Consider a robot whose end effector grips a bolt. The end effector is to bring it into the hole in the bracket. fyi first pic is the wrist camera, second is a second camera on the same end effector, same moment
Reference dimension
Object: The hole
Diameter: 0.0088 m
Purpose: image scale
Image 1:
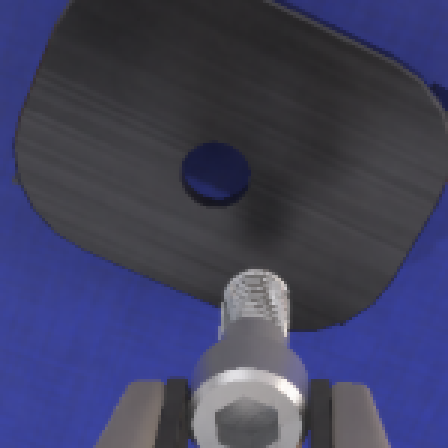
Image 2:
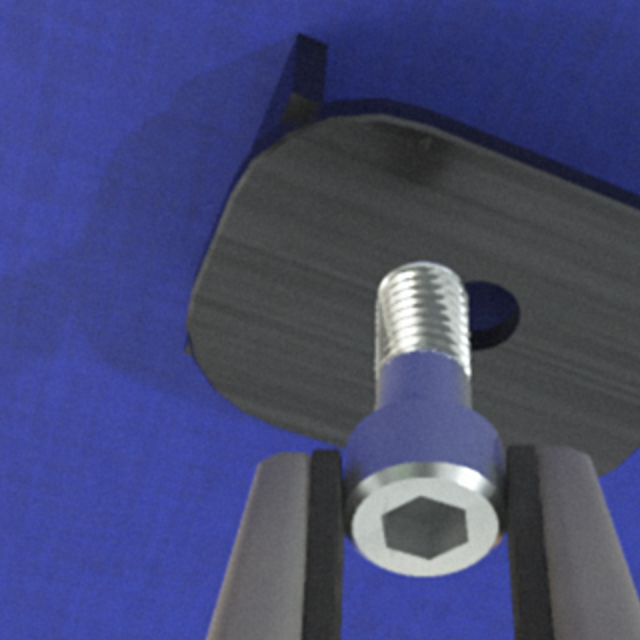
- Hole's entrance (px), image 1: (215, 175)
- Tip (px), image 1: (256, 297)
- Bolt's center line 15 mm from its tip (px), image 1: (252, 360)
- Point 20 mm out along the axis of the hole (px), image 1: (202, 243)
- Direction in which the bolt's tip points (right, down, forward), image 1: [0.00, -0.46, 0.89]
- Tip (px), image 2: (421, 295)
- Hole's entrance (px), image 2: (476, 316)
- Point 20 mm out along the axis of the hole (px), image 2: (485, 457)
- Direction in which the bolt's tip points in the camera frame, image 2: [0.00, -0.74, 0.67]
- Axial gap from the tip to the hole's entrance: 1.10 cm
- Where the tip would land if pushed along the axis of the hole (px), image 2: (420, 222)
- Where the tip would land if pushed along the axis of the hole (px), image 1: (259, 257)
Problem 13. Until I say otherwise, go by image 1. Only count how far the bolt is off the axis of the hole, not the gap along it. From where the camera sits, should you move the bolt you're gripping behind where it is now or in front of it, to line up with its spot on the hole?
In front
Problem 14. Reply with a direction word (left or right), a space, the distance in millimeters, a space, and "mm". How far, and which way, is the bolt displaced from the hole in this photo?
right 6.9 mm
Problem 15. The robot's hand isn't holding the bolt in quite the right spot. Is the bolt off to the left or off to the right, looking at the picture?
It's off to the right.
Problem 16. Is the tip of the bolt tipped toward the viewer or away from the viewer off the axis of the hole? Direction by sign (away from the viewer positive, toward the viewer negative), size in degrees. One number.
0
